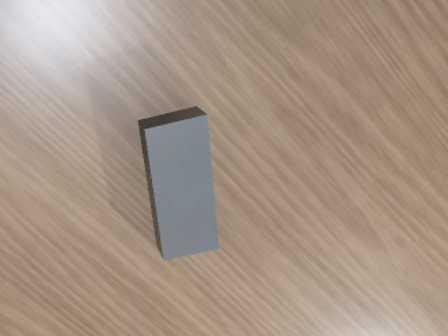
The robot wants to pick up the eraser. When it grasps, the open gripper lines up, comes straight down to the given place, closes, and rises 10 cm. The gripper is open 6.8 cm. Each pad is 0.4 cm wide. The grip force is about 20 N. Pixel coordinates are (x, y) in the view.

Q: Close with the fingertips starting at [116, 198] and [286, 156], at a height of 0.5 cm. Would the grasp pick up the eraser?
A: Yes.
